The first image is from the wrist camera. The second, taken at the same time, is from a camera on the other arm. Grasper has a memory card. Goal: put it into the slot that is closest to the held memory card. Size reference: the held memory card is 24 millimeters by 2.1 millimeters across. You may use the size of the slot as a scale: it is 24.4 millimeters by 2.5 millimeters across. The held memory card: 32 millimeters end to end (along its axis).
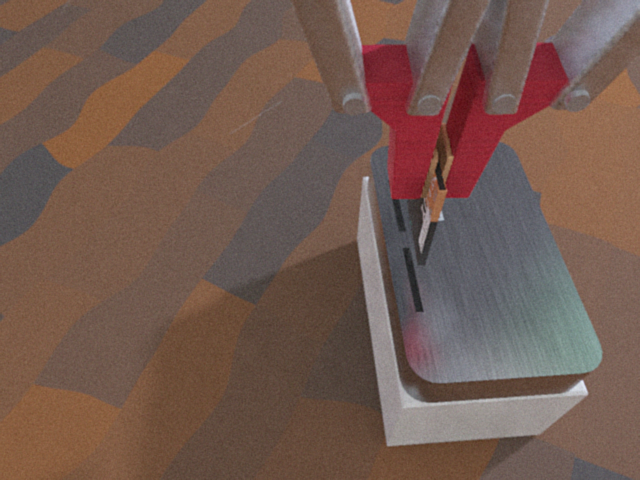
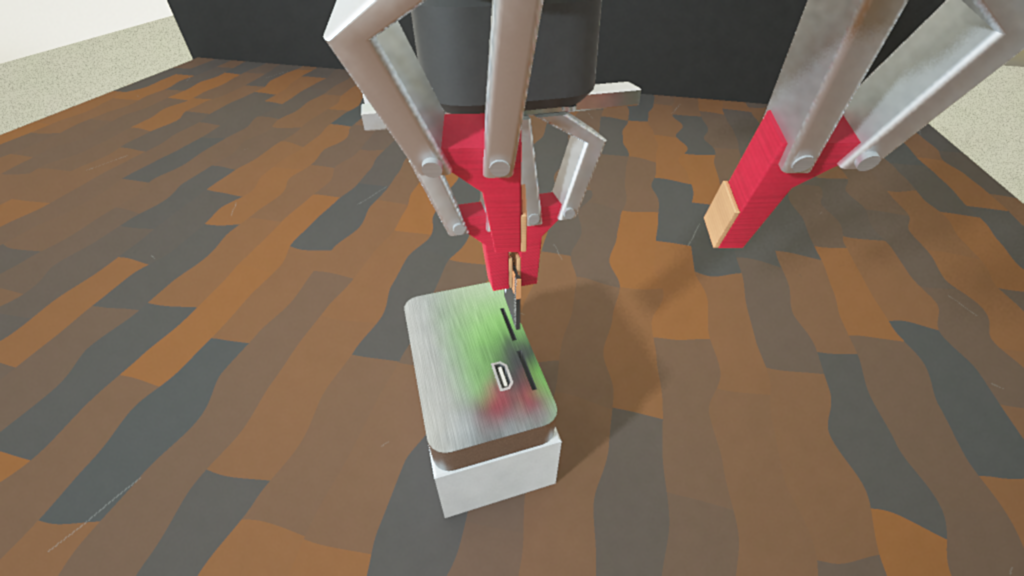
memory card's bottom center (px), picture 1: [415, 233]
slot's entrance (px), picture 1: [412, 278]
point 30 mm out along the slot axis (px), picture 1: [428, 218]
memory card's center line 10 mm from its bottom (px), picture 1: [420, 212]
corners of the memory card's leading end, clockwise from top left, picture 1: [406, 203], [413, 203], [424, 265], [417, 266]
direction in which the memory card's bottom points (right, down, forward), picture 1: [0.00, 0.60, 0.80]
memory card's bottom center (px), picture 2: [511, 312]
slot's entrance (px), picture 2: [508, 323]
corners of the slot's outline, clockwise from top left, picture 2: [499, 308], [504, 307], [517, 339], [512, 341]
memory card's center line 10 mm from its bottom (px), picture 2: [511, 298]
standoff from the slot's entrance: 1.48 cm
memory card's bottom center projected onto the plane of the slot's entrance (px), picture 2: [512, 332]
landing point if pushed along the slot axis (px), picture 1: [408, 260]
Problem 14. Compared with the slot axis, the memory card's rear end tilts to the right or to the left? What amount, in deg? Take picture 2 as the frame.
0°
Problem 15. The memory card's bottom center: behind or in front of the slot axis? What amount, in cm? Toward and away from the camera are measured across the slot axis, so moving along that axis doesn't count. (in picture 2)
0.65 cm in front
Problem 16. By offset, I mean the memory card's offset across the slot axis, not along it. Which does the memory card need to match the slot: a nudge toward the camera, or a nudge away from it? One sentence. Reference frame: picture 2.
It needs a nudge away from the camera.
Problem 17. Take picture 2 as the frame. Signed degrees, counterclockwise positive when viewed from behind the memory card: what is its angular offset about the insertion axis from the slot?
-2
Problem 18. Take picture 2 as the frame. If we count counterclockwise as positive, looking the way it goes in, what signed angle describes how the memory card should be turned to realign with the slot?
2°
